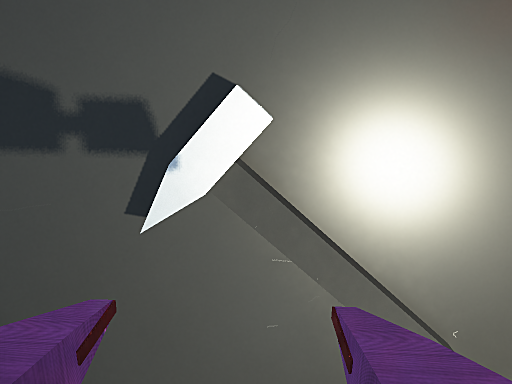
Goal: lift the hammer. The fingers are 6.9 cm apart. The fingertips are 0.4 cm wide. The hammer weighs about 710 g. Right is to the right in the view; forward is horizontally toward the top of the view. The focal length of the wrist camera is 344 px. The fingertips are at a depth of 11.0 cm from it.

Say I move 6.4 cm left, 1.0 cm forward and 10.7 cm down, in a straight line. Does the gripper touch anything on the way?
No

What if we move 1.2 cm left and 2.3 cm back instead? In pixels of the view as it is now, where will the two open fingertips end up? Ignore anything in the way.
(89, 364) and (293, 370)

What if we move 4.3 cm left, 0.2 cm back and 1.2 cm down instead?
(11, 290) and (203, 295)
